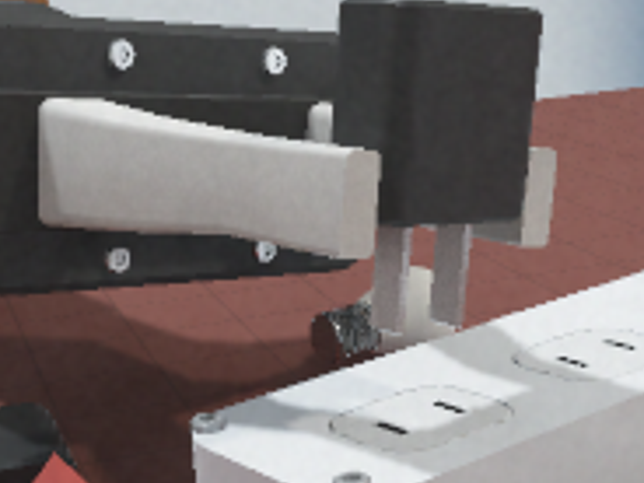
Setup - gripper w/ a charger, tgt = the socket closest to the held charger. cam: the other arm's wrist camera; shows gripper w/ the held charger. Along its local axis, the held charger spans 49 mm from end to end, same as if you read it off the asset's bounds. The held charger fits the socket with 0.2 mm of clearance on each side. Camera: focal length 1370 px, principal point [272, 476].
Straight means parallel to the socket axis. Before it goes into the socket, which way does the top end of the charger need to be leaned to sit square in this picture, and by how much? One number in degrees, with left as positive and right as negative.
6°

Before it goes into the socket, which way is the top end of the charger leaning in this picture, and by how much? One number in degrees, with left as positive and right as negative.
-6°

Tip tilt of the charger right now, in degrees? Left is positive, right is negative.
+6°

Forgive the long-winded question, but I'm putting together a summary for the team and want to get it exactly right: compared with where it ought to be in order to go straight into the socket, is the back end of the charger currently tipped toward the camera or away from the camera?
Away

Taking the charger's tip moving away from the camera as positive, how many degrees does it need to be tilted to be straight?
6°
